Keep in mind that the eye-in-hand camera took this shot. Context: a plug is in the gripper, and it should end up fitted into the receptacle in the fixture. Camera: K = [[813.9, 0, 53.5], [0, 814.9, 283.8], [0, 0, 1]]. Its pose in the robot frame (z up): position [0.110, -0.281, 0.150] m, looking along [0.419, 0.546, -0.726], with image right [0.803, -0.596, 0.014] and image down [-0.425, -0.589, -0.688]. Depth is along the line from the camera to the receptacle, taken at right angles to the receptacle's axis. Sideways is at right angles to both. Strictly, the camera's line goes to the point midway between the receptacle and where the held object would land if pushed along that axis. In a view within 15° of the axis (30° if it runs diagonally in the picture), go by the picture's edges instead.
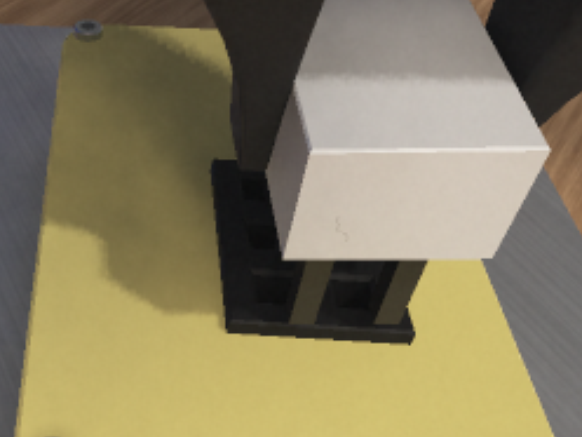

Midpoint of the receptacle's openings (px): [304, 236]
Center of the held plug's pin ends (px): [326, 253]
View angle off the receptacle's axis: 49.5°
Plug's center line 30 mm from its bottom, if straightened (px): [386, 85]
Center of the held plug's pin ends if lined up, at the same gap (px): [309, 219]
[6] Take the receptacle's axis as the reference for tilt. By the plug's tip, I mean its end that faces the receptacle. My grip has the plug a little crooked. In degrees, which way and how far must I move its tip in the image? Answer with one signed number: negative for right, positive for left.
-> 1.8°
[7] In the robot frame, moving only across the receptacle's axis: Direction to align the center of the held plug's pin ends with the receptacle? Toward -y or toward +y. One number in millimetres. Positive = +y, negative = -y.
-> 6.8
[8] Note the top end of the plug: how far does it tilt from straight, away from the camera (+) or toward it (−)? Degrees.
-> -4.6°
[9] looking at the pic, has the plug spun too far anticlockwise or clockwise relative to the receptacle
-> anticlockwise
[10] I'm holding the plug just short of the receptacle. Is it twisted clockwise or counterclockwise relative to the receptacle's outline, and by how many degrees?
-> Counterclockwise, 2.0 degrees.
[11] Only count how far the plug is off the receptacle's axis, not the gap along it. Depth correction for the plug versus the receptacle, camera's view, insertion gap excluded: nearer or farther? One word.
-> farther
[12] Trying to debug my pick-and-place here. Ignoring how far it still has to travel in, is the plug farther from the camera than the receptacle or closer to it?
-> Closer
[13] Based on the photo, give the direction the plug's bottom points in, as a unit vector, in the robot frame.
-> [0.08, 0.01, -1.00]
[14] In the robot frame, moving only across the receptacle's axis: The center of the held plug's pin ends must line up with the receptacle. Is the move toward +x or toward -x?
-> +x
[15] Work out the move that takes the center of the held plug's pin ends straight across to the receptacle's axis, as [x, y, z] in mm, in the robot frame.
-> [3.9, 6.8, 0.0]
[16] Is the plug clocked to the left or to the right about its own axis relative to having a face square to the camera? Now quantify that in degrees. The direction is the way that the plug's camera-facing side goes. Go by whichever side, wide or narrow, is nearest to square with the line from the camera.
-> Right, 22.0°
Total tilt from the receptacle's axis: 4.9°
